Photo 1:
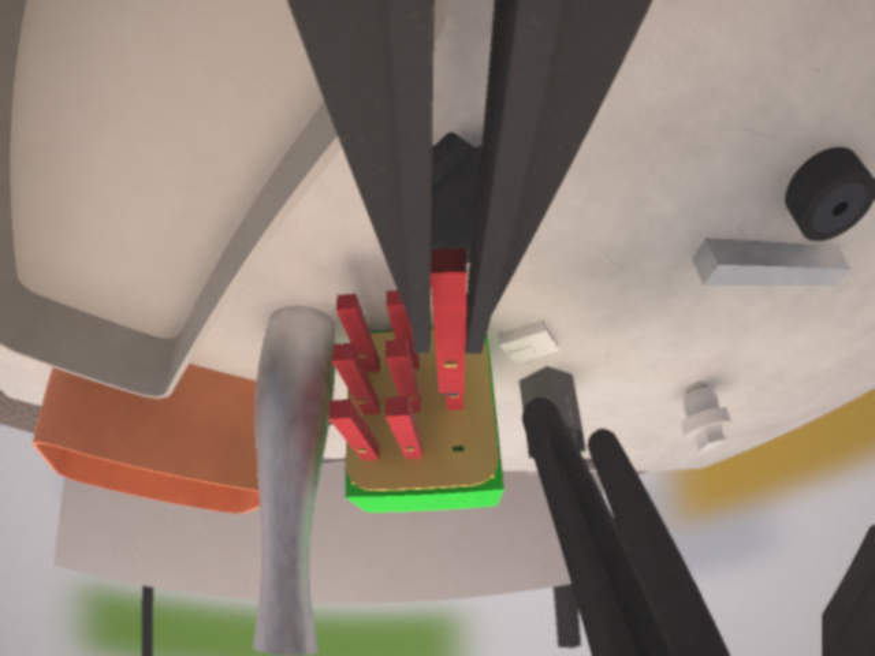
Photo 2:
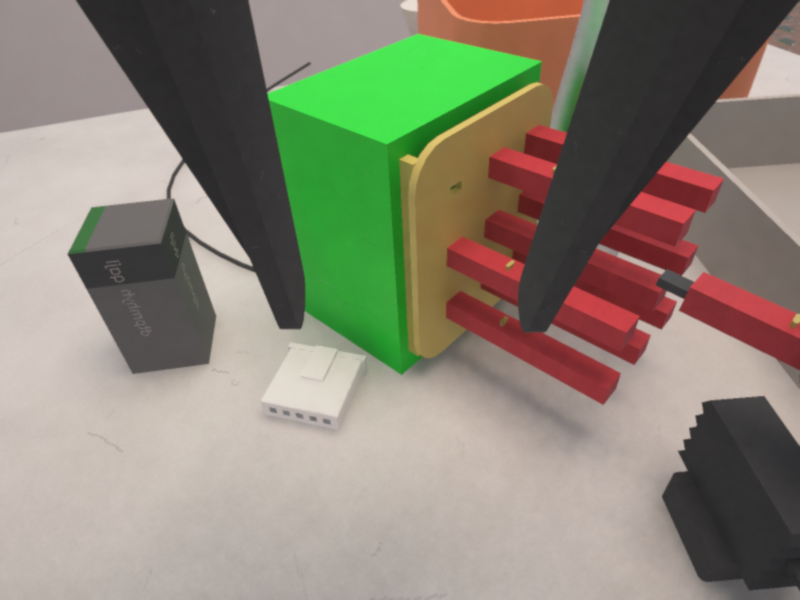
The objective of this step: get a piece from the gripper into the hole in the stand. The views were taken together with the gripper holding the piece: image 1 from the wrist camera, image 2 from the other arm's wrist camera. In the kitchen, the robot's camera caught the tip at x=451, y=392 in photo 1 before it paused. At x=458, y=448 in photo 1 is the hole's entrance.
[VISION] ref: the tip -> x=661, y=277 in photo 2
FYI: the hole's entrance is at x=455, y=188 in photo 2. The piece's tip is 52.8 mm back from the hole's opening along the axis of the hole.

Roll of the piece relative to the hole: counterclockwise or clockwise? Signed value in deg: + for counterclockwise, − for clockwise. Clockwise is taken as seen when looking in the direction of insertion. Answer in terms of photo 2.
-3
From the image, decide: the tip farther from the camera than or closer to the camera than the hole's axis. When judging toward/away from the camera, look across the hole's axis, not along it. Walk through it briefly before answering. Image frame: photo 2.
Photo 2: tip at x=661, y=277, hole at x=455, y=188
Photo 1: tip at x=451, y=392, hole at x=458, y=448
Let g be the gap along the axis, d the offset away from photo 2's camera, and s the offset downward in photo 2
s ≈ 1.3 mm
In photo 2 it looks 46.2 mm out along the axis: 0.85 g + 0.52 d = 46.2
In photo 1 it looks -1.0 mm across the axis (right is positive): -0.81 d + 0.58 s = -1.0
Solving: g = 53.0 mm, d = 2.2 mm
Final answer: Farther
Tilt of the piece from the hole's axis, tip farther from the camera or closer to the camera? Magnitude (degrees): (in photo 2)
1 degree closer
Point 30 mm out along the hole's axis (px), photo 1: x=456, y=424
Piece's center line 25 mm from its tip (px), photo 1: x=450, y=348
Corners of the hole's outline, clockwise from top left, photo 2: x=450, y=187, x=461, y=180, x=461, y=189, x=450, y=197
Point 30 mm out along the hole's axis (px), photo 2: x=561, y=230
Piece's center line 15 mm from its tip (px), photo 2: x=735, y=312
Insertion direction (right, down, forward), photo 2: [-0.74, -0.42, 0.52]
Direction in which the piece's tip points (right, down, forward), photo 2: [-0.73, -0.47, 0.50]
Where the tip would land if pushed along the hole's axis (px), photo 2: x=458, y=195
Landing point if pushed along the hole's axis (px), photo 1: x=455, y=442
